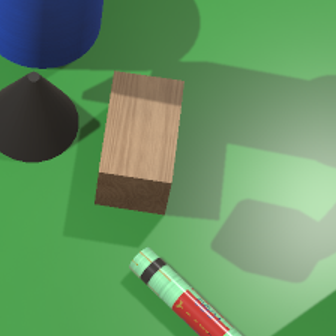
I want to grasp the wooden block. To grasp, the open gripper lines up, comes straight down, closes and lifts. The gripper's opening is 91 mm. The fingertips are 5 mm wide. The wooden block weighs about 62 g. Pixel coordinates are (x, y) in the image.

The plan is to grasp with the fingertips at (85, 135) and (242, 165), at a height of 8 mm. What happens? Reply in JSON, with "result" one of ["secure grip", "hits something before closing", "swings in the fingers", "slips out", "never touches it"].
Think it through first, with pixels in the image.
Way in: clear.
The fingers overlap it by 30 mm from their tips.
Width at the pads: 39 mm
Once gripped, the pads press on it head-on.
Weight: about 62 g
Center of mass: (139, 142), 5 mm horizontally from the middle of where it's gripped
The pads can hold that.
Answer: {"result": "secure grip"}
